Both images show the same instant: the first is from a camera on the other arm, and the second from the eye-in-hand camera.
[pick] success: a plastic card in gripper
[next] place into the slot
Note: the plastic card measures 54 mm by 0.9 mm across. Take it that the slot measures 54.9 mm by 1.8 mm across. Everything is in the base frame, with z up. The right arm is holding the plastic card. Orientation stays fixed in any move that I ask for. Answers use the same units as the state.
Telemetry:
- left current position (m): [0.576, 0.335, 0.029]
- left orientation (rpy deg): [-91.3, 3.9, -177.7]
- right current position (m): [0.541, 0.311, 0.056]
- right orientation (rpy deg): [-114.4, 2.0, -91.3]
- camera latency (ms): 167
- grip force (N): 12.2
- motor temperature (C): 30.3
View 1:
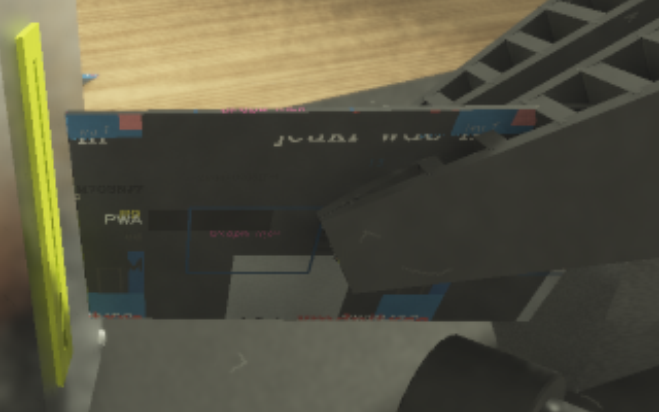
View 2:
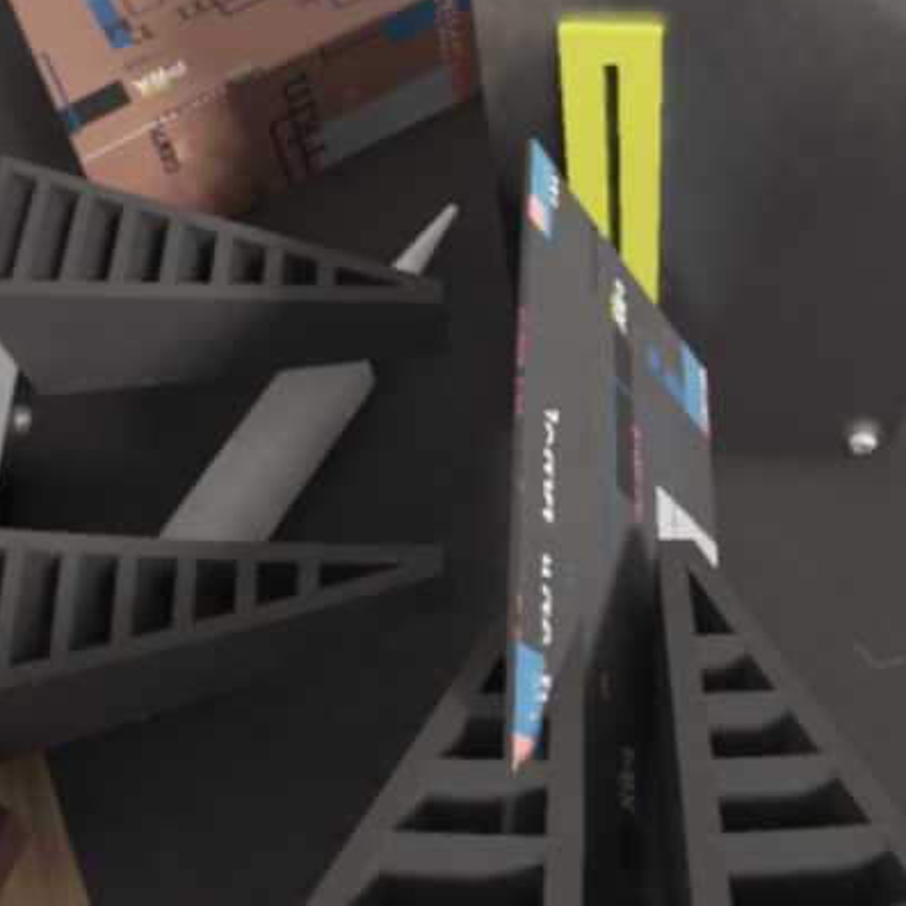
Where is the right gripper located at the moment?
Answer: [0.541, 0.311, 0.056]

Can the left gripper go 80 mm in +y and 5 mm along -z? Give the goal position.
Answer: [0.576, 0.415, 0.024]
